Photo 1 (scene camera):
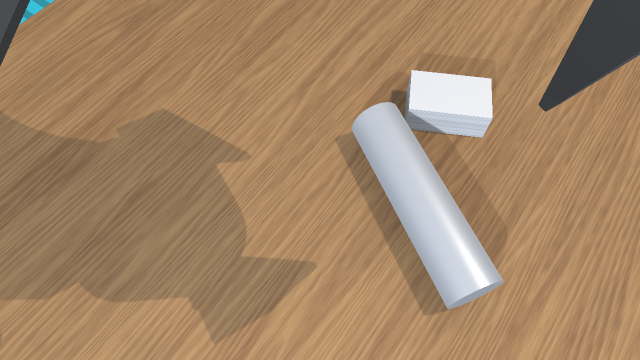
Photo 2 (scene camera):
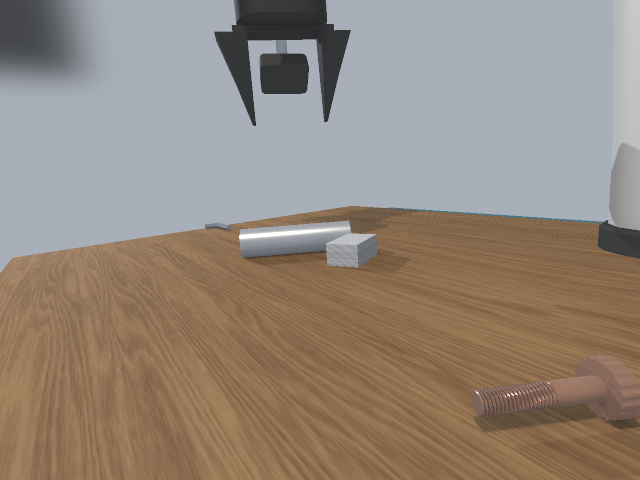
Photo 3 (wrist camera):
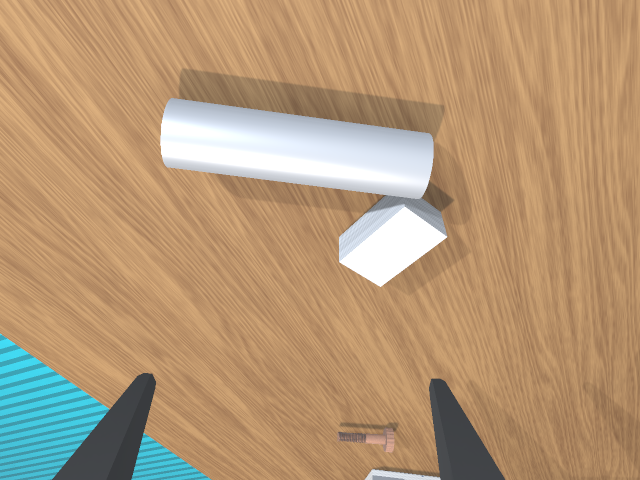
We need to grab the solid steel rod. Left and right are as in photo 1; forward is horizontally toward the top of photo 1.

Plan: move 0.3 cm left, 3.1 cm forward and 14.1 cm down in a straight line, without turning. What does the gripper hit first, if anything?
The solid steel rod
